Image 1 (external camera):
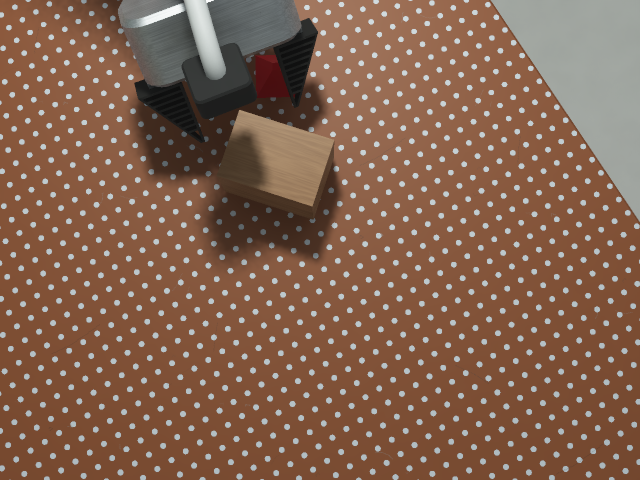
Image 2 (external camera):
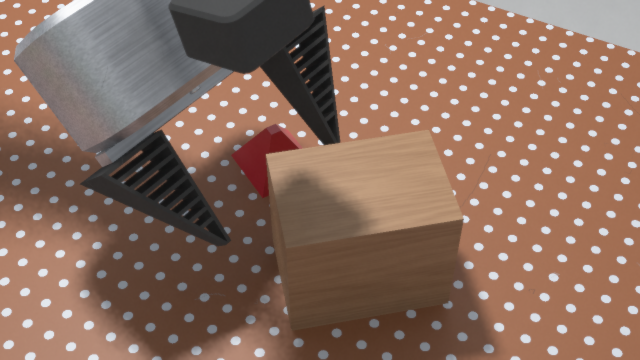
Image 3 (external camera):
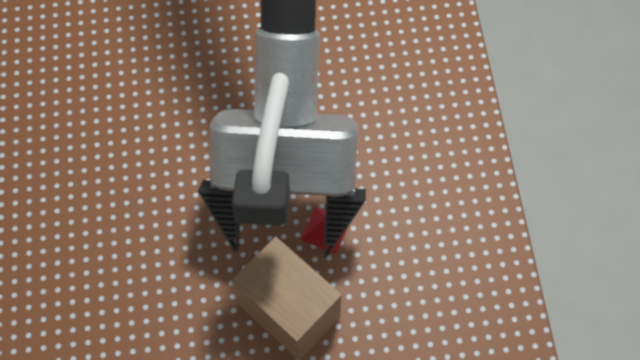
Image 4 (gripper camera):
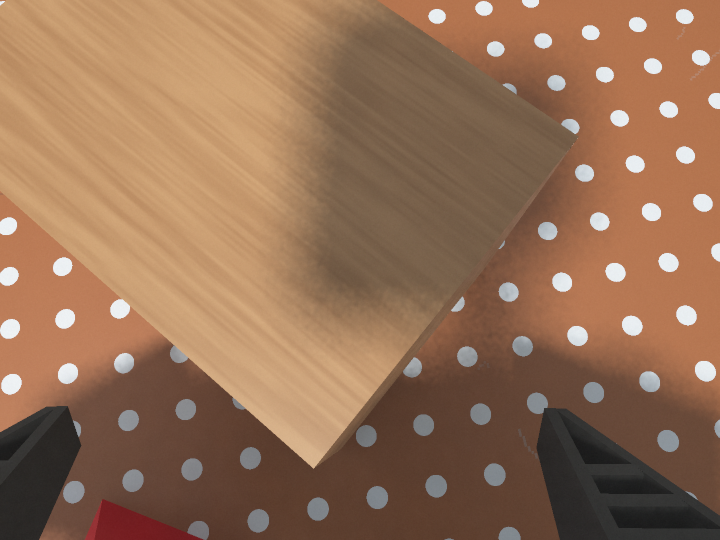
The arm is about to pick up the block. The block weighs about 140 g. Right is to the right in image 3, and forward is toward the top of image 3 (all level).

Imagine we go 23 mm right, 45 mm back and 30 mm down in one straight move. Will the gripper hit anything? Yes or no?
Yes
